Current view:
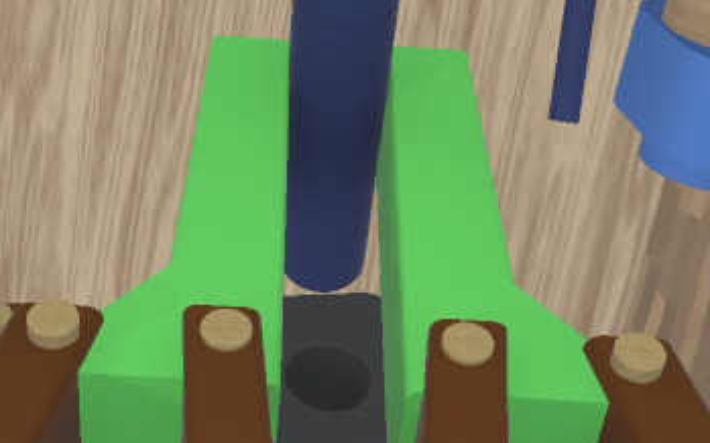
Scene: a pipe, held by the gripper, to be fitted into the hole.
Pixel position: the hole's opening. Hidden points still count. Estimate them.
(328, 377)
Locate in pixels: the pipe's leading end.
(321, 255)
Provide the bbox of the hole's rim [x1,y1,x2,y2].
[284, 346, 371, 411]
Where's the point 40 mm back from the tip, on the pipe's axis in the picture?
(341, 48)
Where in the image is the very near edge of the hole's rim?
(322, 410)
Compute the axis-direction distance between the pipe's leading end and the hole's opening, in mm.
17.9 mm
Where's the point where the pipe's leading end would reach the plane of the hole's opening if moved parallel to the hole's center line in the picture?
(304, 353)
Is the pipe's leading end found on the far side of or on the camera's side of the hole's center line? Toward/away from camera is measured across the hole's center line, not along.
far side
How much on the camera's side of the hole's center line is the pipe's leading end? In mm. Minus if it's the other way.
-3.7
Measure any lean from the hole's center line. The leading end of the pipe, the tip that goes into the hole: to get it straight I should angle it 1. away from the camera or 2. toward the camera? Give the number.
2
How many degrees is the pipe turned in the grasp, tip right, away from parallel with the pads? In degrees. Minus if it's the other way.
1
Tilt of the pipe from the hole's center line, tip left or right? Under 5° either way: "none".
none
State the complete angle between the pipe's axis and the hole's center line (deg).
15°
